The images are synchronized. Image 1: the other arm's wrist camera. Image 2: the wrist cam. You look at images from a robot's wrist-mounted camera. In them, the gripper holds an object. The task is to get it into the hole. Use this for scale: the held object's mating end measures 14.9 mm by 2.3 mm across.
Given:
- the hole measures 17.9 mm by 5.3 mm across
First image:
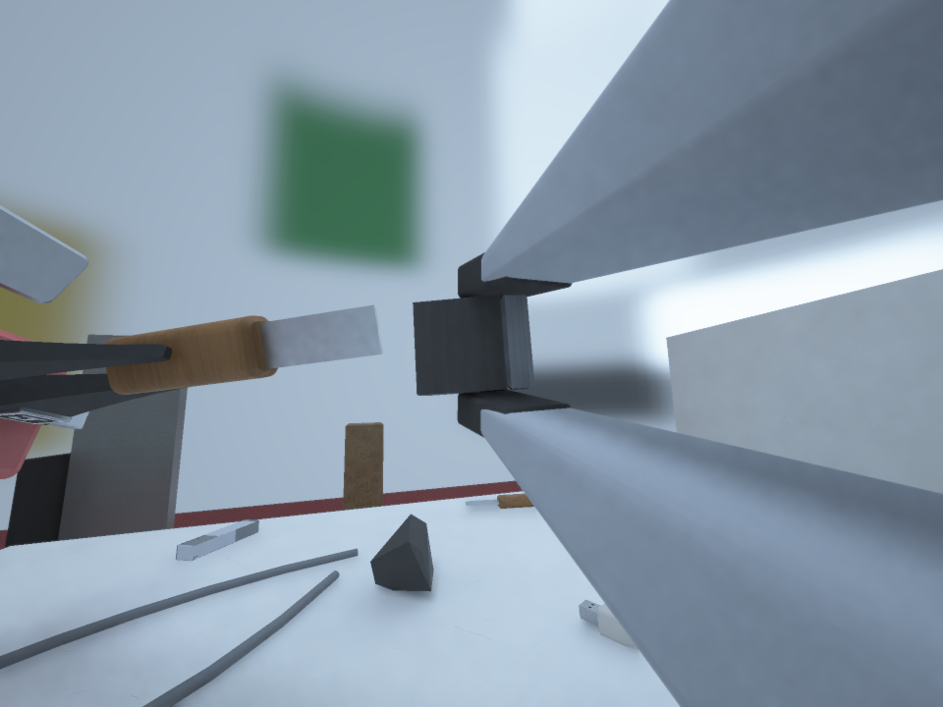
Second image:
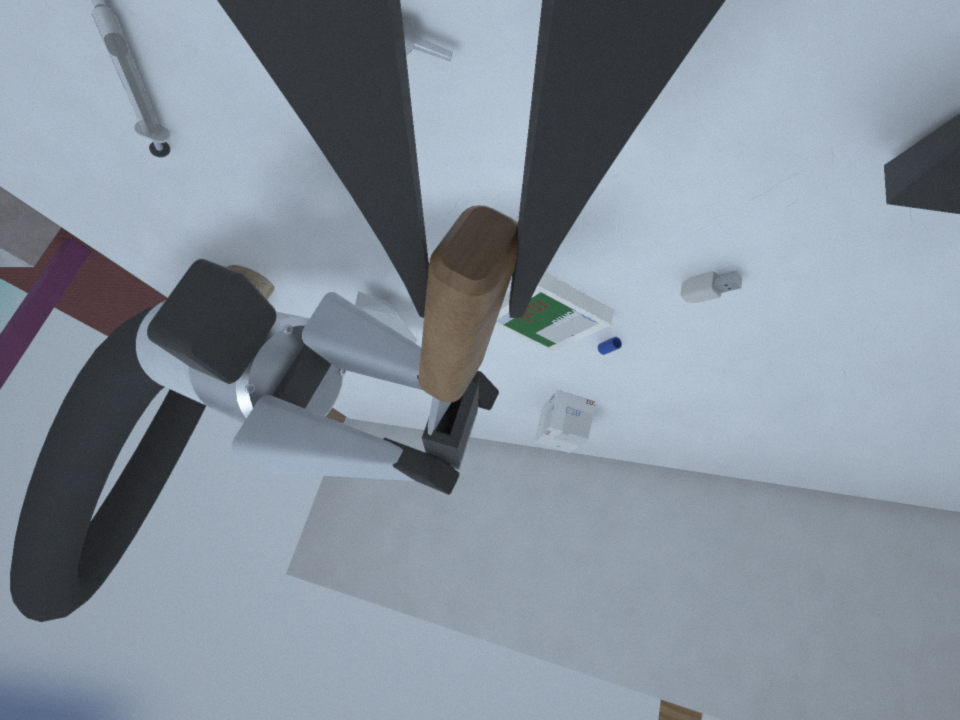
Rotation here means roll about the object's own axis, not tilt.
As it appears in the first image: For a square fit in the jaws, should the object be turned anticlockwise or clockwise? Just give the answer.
Clockwise
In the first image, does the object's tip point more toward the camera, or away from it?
Toward
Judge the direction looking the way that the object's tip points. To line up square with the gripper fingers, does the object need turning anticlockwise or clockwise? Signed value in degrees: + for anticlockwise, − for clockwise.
29
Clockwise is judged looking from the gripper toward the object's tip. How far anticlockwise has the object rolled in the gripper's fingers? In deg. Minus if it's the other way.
-29
